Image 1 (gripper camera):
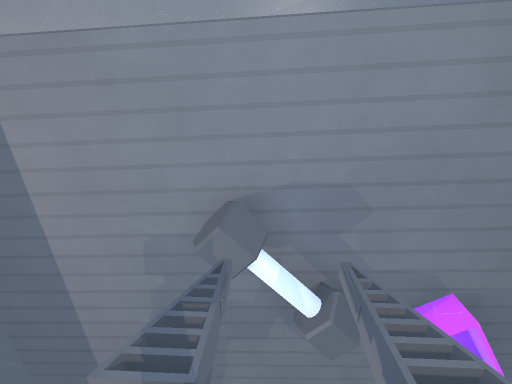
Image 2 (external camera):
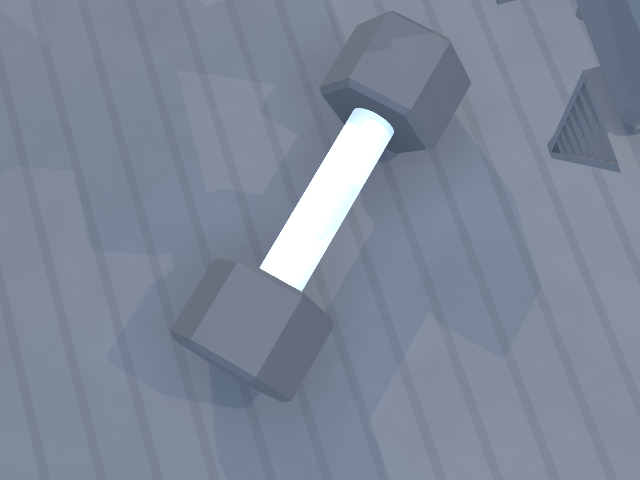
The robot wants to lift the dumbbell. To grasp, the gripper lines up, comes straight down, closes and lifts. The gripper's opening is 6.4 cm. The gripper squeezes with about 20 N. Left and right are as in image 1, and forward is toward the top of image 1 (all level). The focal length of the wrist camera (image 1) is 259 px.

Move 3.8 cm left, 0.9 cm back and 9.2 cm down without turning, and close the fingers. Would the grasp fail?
Yes

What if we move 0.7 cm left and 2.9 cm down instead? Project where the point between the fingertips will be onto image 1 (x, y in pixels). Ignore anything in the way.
[273, 241]

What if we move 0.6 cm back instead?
[285, 276]

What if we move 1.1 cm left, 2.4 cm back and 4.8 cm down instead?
[266, 254]

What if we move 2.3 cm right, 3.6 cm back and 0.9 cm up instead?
[321, 327]

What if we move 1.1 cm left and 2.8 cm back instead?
[266, 304]

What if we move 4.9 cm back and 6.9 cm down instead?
[278, 263]

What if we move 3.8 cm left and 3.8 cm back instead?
[225, 314]

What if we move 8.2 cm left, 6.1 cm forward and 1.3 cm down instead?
[144, 162]
